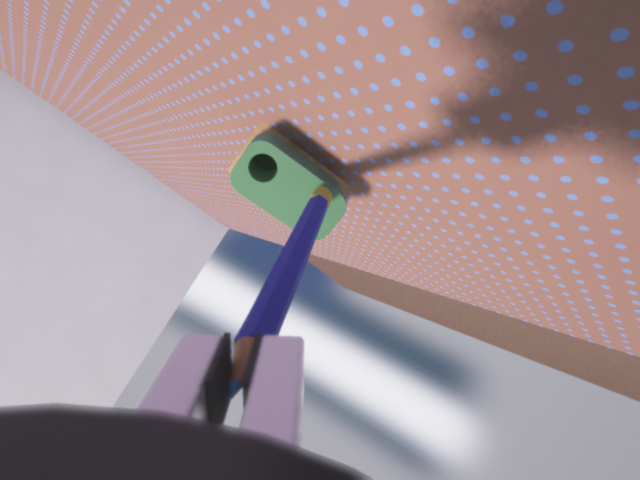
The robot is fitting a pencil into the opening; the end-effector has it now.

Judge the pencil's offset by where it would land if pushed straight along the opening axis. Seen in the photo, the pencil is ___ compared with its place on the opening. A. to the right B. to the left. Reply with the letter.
A
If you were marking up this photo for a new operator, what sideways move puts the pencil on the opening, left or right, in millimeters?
Left, 32.0 mm
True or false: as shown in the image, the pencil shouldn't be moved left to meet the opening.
False
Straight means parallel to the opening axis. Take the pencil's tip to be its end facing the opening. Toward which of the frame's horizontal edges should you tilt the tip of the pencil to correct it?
Toward the bottom edge
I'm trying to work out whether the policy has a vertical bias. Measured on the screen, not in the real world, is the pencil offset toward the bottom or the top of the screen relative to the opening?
Bottom
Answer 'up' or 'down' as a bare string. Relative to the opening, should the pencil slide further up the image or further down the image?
up
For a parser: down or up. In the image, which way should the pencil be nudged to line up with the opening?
up
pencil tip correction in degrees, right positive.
-12
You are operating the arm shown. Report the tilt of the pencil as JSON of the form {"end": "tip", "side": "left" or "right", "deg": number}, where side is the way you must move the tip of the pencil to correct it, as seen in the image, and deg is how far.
{"end": "tip", "side": "left", "deg": 12}
